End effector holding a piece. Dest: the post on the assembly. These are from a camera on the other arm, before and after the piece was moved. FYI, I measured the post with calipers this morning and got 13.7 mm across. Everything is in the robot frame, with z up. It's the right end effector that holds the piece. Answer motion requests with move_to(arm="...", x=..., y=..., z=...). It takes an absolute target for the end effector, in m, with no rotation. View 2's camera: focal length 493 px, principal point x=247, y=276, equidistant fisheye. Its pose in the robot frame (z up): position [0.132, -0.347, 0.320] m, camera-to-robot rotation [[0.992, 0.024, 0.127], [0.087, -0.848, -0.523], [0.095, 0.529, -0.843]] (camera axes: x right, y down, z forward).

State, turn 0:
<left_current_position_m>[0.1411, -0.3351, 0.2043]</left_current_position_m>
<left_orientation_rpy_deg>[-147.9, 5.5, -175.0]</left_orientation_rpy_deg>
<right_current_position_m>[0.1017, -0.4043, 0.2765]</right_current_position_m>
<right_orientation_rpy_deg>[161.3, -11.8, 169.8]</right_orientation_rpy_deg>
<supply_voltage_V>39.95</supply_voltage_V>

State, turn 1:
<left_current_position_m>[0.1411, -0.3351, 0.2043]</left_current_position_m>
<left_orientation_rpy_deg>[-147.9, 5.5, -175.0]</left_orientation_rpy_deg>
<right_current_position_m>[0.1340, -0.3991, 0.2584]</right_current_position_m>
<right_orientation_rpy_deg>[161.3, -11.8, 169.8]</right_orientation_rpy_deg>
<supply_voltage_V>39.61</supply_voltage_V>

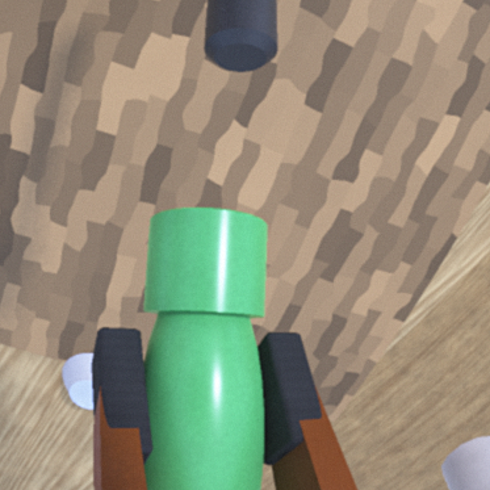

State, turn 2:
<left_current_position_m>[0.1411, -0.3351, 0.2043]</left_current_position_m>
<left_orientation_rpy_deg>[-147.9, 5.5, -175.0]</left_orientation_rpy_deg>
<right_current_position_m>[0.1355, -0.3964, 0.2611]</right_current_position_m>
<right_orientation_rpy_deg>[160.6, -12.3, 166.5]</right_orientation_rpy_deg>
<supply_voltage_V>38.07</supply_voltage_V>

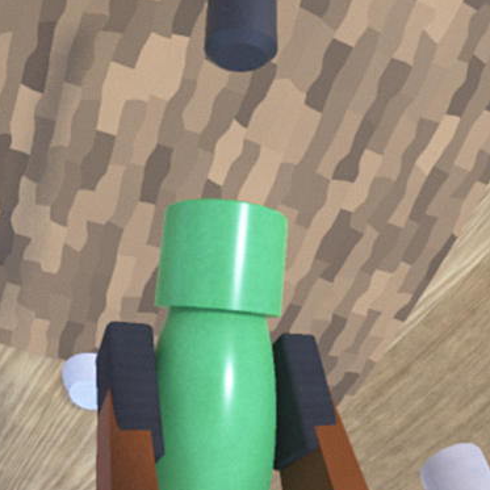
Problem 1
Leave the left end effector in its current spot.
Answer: move_to(arm="left", x=0.1411, y=-0.3351, z=0.2043)

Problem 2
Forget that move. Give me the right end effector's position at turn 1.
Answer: [0.1340, -0.3991, 0.2584]
